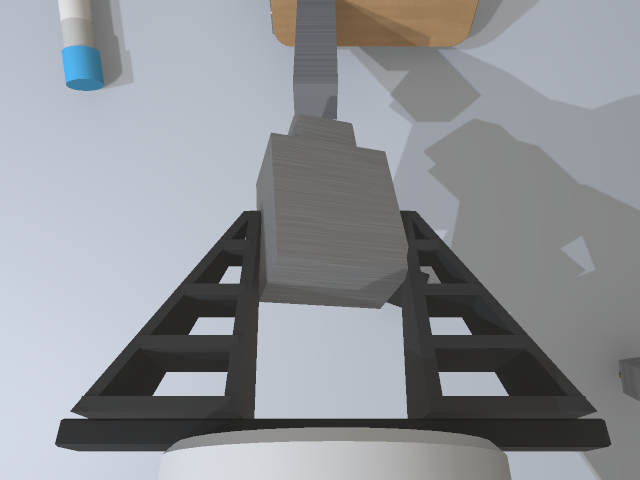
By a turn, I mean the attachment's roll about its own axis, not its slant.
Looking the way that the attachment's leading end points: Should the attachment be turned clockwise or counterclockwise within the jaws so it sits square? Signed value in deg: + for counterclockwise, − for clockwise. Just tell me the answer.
17
